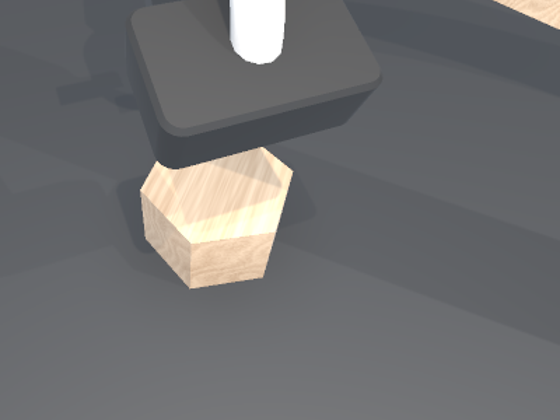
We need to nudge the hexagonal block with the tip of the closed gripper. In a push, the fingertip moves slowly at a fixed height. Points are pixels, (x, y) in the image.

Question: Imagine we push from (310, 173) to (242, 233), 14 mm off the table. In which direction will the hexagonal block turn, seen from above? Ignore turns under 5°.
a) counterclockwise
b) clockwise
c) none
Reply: b
